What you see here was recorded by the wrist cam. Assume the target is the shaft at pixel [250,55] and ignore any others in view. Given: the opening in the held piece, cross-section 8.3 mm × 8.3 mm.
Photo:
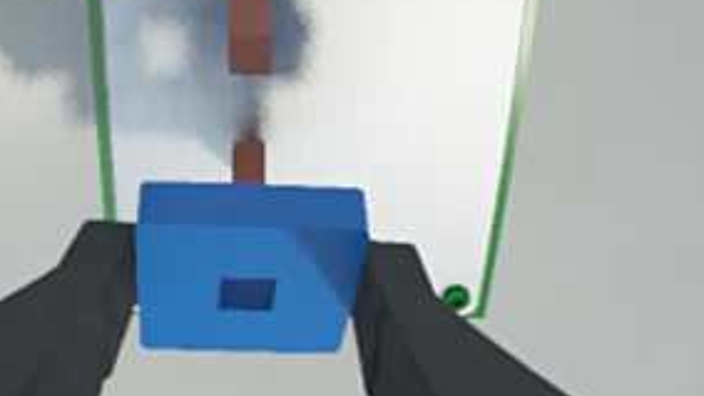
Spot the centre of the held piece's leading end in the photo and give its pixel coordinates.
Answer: (246, 251)
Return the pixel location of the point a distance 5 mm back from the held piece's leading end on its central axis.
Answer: (246, 278)
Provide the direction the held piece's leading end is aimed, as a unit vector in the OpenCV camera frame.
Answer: [0.02, -0.79, 0.62]
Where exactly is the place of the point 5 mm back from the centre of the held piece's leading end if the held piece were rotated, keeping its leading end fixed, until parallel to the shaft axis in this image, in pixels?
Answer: (246, 271)
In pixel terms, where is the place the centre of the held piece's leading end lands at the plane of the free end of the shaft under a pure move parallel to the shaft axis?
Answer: (246, 216)
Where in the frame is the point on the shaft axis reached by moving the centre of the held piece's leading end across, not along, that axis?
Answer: (249, 84)
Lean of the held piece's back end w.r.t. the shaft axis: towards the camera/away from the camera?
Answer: away
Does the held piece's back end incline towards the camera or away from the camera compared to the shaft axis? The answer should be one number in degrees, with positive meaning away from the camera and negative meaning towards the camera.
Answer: 17
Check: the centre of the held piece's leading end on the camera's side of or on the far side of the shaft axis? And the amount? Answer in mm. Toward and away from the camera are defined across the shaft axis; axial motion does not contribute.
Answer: 28 mm to the far side
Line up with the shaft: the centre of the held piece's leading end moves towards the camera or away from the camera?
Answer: towards
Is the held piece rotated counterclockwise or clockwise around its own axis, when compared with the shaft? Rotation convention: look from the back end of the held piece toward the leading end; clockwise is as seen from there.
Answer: clockwise
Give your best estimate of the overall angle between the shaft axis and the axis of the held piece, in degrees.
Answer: 17
